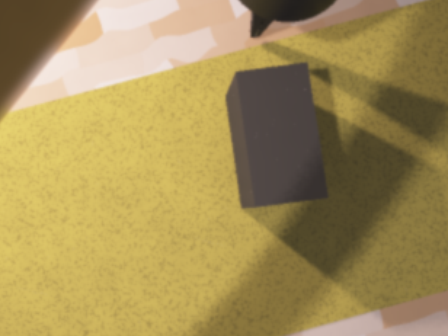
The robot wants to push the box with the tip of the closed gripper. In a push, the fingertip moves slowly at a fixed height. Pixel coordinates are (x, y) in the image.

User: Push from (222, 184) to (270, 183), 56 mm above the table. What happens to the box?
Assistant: It slides, and turns counterclockwise by about 15° (seen from above).

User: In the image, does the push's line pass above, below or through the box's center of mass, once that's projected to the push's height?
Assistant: Below it
